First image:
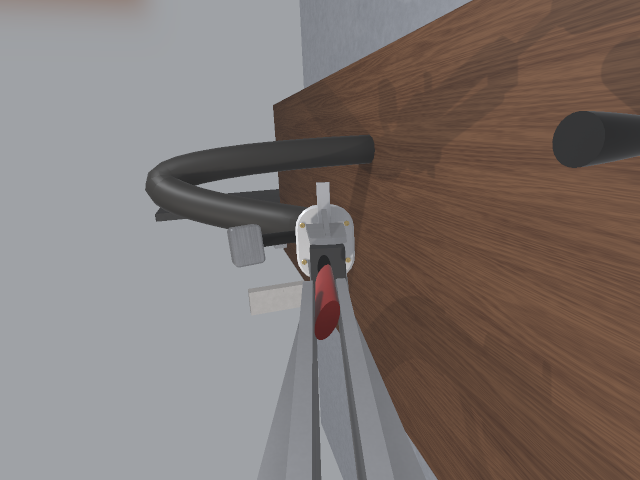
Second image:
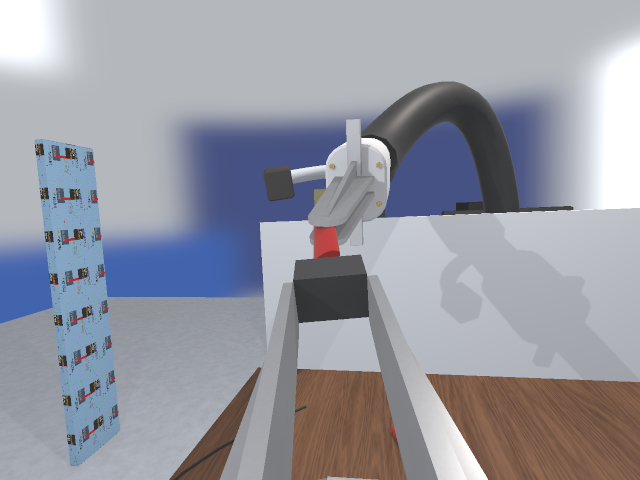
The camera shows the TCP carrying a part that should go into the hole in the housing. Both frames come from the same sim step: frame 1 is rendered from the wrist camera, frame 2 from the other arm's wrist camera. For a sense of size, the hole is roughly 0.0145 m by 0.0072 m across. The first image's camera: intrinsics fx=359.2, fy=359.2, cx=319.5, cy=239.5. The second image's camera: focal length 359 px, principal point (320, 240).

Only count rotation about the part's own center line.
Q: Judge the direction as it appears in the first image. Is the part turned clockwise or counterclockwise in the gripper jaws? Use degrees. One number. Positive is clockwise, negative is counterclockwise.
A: 27.5
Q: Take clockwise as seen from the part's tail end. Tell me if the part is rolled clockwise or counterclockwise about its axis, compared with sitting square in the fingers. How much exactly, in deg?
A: 27.5 deg clockwise
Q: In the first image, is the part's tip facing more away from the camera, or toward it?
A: Away
